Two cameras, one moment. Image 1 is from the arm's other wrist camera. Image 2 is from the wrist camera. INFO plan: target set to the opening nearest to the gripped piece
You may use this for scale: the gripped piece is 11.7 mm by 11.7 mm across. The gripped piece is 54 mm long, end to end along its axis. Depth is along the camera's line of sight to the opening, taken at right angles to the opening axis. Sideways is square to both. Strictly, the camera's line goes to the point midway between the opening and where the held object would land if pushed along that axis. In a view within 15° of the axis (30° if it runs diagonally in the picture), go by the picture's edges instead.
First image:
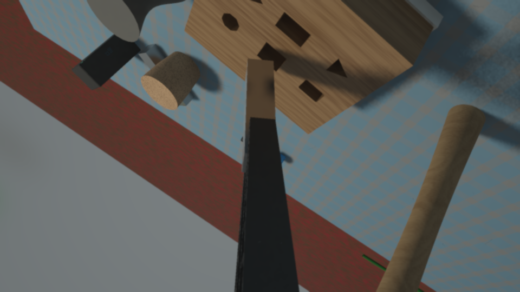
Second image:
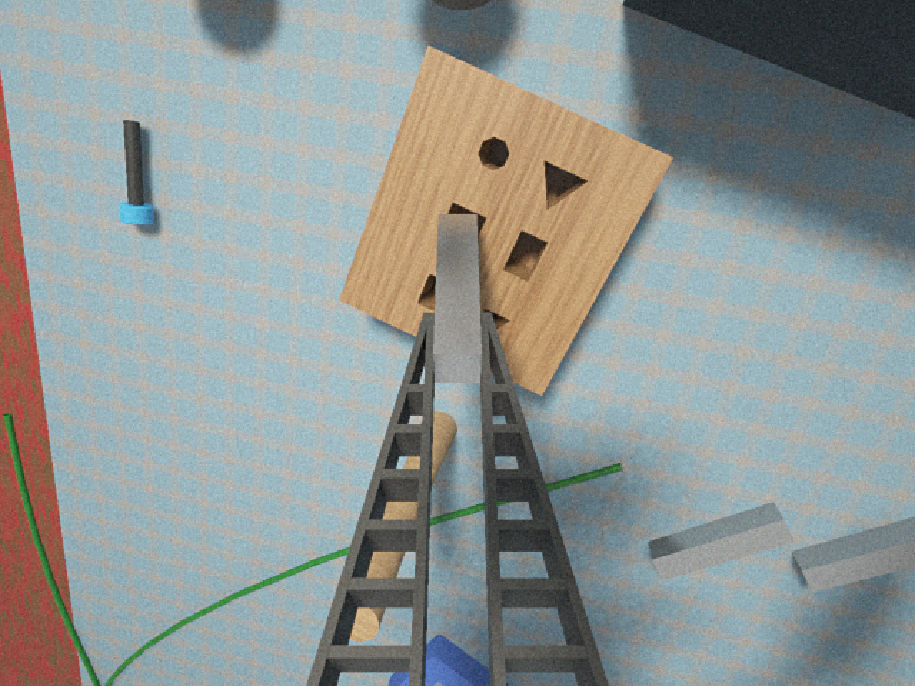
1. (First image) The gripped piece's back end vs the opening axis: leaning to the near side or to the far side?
near side

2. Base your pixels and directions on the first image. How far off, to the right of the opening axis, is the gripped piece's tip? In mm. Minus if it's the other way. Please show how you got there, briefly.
Tip at (259, 69), opening at (271, 57)
Gap along the axis ≈ 10.1 mm
Pushed straight in, it lands at (270, 56)
Its miss has a component of 1.5 px left
Scale that way ≈ 2.13 px/mm
Offset = 1.5 / 2.13 = 0.7 mm
Answer: -0.7

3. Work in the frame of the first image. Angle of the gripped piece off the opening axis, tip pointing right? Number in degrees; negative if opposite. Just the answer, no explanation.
-24

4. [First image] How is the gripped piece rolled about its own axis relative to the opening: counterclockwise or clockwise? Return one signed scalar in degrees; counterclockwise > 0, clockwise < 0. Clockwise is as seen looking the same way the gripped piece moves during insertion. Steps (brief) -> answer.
Across its tip, its midline runs from (246, 68) to (271, 71)
Matched to the opening, that would run from (247, 65) to (270, 74)
So it's rolled about 20° counterclockwise
Answer: +20
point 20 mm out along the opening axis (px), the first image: (248, 84)
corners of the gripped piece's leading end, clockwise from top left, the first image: (247, 58), (273, 61), (269, 80), (245, 78)
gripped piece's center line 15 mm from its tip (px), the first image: (259, 92)
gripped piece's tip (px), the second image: (457, 229)
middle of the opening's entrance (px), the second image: (462, 227)
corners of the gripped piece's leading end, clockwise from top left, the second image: (438, 214), (476, 214), (475, 244), (439, 244)
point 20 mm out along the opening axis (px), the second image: (451, 236)
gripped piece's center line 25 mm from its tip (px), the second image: (457, 286)
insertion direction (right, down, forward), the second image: [0.18, -0.33, 0.93]
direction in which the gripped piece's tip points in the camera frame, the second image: [0.00, -0.77, 0.64]
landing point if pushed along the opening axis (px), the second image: (462, 225)

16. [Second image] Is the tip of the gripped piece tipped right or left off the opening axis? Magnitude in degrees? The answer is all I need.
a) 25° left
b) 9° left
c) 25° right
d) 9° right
b

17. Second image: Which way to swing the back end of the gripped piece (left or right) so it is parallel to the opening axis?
left
